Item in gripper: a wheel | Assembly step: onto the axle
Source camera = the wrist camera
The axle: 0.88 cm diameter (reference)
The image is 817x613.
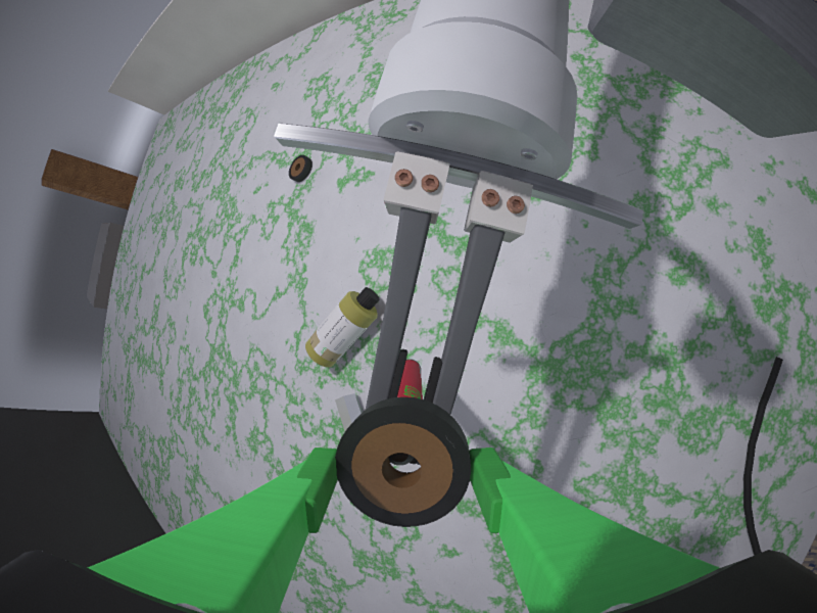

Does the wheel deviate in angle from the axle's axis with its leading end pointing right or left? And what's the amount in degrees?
5° right

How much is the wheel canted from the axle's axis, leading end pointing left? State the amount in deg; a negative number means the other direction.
-5

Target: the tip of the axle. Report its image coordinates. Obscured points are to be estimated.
(399, 454)

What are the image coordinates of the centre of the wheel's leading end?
(406, 456)

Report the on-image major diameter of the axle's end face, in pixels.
18

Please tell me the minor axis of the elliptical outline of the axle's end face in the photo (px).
16

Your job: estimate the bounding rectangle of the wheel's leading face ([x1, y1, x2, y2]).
[345, 396, 469, 508]

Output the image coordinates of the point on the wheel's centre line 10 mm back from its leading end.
(401, 470)

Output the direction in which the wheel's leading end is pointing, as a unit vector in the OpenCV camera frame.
[0.12, 0.01, 0.99]

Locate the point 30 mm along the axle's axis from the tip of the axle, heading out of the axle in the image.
(392, 507)

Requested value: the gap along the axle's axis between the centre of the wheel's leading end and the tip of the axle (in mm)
1.9

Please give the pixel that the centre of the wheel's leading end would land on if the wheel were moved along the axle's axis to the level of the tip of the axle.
(406, 453)

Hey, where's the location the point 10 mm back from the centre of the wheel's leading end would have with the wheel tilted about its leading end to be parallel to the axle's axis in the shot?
(405, 471)
